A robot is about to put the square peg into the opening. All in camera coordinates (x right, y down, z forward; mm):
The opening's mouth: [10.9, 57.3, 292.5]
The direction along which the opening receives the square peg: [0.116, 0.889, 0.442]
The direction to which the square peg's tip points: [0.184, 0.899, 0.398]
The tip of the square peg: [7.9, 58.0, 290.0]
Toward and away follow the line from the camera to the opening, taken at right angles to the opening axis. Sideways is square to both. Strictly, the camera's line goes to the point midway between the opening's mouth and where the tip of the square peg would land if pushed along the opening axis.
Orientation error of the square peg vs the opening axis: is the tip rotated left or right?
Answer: right
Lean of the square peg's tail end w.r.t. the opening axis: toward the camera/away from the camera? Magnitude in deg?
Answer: away, 2.7°
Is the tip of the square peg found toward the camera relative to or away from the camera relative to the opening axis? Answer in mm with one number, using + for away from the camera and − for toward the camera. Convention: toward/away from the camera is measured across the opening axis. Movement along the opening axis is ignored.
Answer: -2.3
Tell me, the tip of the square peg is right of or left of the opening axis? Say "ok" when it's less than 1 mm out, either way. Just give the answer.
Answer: left
